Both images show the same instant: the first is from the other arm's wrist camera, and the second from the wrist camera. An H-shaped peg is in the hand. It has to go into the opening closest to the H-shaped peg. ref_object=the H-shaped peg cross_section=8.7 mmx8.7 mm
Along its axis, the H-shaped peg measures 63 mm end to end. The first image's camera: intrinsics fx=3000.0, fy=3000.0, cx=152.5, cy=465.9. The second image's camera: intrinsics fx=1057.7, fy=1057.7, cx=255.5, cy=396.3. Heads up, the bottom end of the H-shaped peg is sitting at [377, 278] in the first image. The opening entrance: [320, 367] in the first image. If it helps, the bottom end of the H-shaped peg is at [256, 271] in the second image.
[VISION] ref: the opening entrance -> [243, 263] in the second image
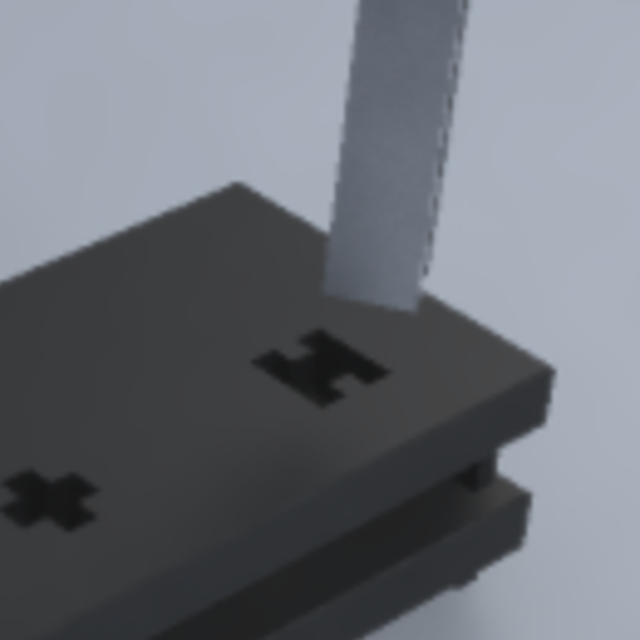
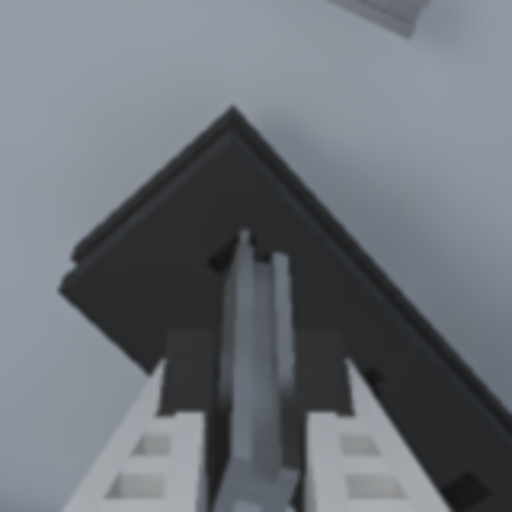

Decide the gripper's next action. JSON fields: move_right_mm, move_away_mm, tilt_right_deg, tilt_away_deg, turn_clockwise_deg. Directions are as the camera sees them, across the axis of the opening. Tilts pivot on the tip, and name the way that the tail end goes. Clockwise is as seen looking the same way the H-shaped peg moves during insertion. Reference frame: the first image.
{"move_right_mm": -4.2, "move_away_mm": 1.8, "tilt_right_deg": 0, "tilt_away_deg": 0, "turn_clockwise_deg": 32}
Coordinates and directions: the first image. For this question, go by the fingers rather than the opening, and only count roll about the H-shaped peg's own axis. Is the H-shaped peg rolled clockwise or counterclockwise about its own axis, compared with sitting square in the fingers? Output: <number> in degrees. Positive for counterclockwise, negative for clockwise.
-16
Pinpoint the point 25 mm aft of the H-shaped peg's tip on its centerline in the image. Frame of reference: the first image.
[410, 38]
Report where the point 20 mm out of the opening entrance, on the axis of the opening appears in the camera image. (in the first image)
[343, 186]
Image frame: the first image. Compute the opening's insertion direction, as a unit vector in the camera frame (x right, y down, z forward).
[-0.07, 0.81, 0.58]
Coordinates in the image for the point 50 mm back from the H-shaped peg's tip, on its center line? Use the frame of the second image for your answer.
[256, 431]
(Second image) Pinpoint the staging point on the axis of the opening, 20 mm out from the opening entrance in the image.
[241, 313]
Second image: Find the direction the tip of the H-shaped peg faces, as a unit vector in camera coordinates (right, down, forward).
[0.00, -0.52, 0.85]
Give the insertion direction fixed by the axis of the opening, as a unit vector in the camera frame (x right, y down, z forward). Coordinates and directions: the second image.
[0.01, -0.52, 0.85]
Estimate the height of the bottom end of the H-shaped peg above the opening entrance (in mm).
11.8 mm
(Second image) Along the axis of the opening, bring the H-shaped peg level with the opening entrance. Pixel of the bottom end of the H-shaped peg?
[256, 244]
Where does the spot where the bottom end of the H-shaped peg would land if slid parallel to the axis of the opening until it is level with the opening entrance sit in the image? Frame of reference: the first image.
[362, 383]
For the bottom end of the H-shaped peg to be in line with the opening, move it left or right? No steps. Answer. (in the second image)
Left
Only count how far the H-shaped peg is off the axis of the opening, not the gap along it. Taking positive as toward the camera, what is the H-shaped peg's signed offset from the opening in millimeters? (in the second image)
+3.9 mm
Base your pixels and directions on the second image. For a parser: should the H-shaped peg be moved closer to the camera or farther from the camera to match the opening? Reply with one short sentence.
It should be moved farther from the camera.
